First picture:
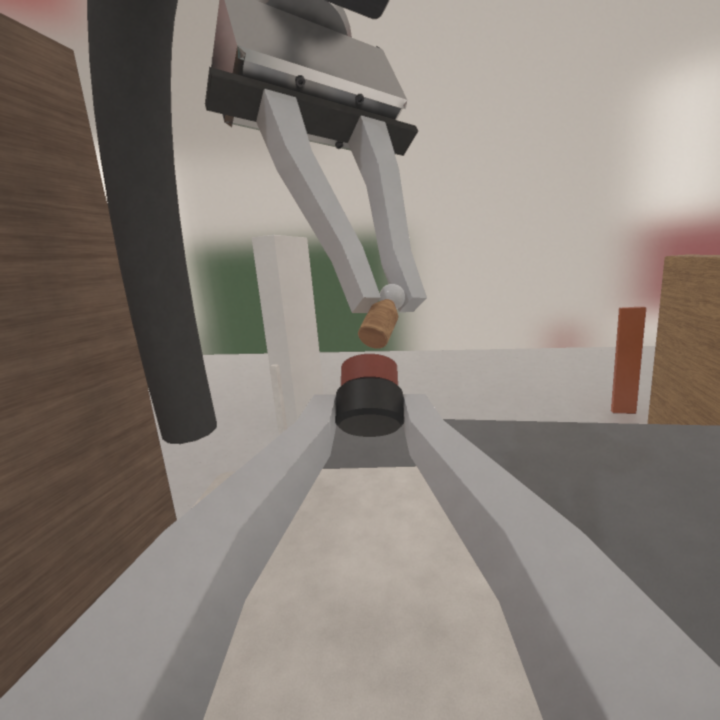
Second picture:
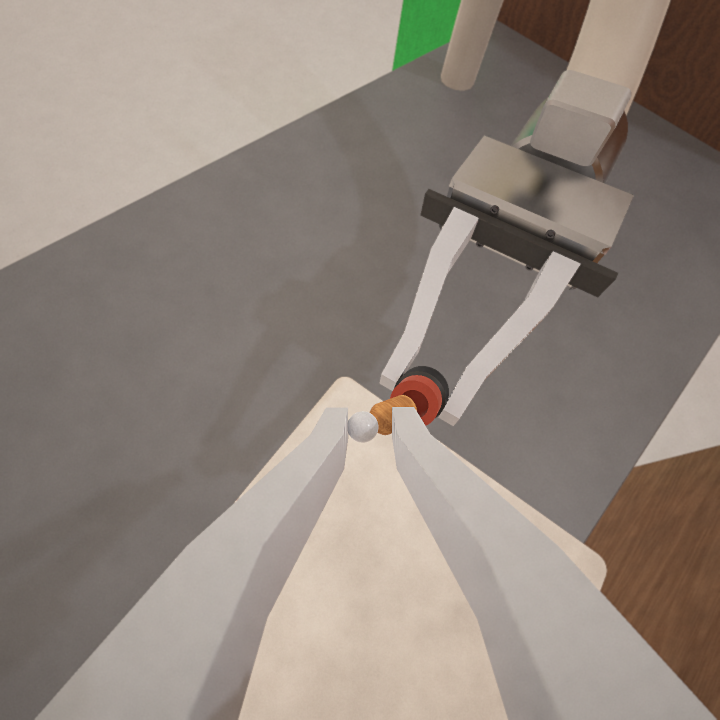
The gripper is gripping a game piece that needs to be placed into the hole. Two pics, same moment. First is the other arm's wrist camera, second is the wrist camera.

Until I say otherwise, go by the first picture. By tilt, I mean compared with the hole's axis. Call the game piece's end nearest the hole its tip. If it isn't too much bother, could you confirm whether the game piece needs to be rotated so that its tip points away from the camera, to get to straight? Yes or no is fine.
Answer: Yes

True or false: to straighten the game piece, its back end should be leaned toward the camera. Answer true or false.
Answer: true

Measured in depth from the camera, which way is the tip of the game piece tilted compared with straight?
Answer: Toward the camera

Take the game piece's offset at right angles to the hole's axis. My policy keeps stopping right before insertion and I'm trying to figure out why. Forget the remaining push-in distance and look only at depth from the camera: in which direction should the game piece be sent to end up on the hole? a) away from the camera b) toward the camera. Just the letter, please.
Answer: a

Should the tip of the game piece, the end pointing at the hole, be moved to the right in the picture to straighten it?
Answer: Yes

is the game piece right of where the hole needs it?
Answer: yes

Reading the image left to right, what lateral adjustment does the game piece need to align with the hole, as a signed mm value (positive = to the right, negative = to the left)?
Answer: -1.4 mm
